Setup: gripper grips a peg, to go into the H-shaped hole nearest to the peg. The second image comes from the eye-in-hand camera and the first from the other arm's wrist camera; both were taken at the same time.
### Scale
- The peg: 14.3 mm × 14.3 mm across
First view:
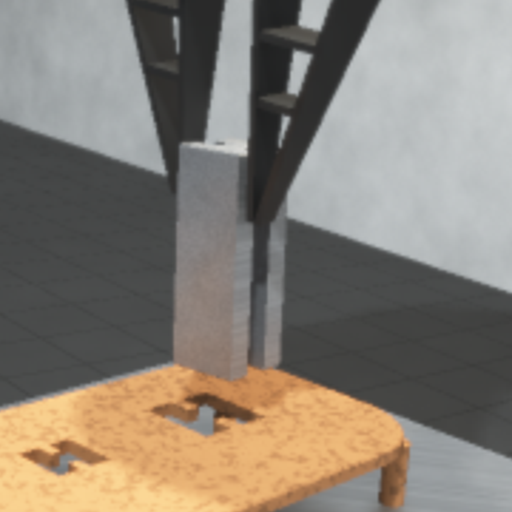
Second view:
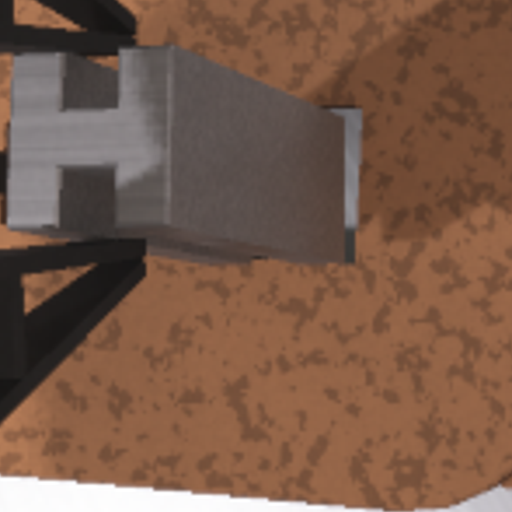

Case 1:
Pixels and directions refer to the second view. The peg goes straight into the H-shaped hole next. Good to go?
No. Swing the peg's tail end 2° toward the bottom of the picture, pivoting on its leading end. Roll it 3° clockwise, as seen from its tail end. Shift the peg 1.1 mm toward the top of the picture and 3.1 mm away from the viewer. Then slide it straight in.
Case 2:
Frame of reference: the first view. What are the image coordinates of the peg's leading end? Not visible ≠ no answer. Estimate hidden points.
(226, 365)
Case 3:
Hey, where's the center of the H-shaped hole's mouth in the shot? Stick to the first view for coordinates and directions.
(206, 413)
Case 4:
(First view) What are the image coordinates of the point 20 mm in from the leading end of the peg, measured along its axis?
(230, 262)
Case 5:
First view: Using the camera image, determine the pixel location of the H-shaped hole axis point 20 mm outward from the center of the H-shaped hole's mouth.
(213, 313)
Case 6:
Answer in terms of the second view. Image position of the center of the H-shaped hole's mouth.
(284, 182)
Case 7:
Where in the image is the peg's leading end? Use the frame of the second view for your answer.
(278, 192)
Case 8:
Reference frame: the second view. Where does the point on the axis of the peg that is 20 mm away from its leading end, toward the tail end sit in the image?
(197, 169)
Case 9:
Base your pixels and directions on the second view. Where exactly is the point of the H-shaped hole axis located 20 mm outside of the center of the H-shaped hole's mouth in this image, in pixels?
(210, 168)
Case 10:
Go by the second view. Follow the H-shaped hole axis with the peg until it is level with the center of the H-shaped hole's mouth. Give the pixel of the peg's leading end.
(310, 198)
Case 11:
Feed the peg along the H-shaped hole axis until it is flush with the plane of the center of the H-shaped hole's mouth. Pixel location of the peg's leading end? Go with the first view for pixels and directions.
(222, 412)
